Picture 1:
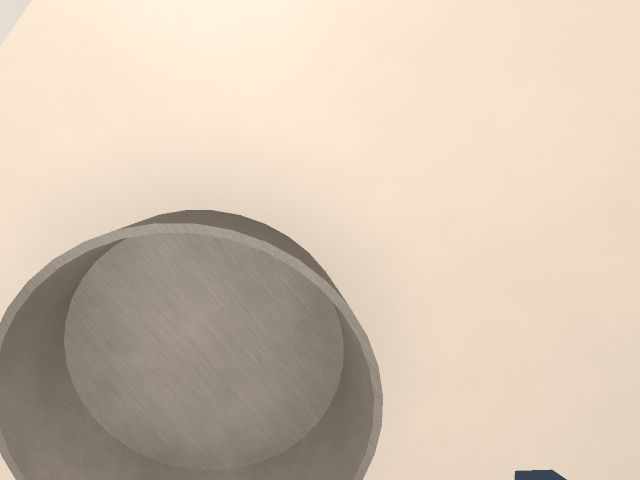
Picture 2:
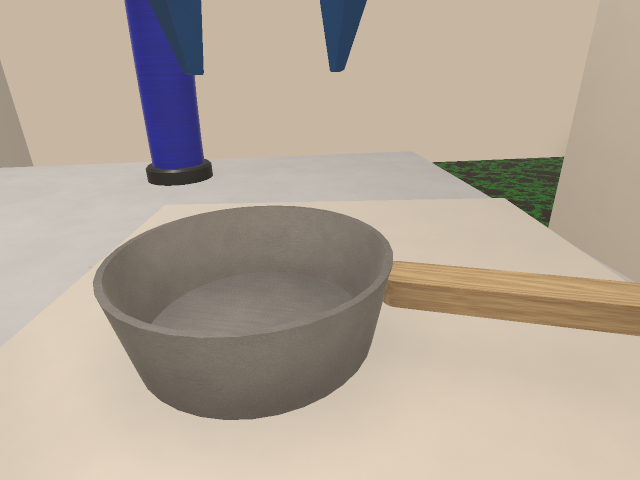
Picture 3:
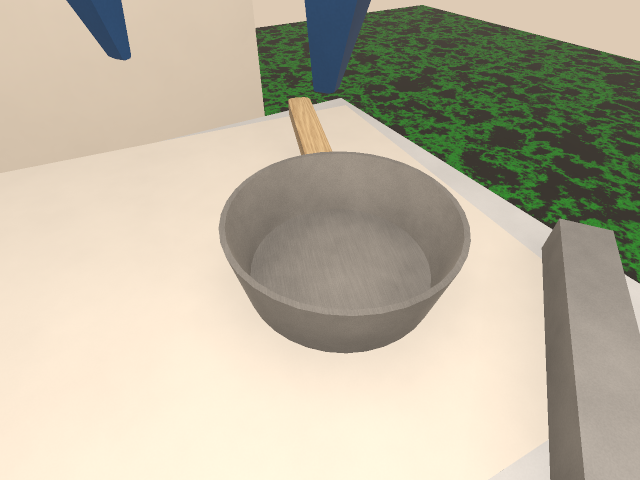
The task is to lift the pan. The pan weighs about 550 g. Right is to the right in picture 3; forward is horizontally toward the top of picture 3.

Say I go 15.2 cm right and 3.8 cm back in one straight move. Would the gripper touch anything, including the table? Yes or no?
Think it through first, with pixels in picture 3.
Path of the gripper's tip: [213, 73] to [635, 112]
Height above the table: 13.6 cm to 13.6 cm
Nothing is in the way.
Answer: No
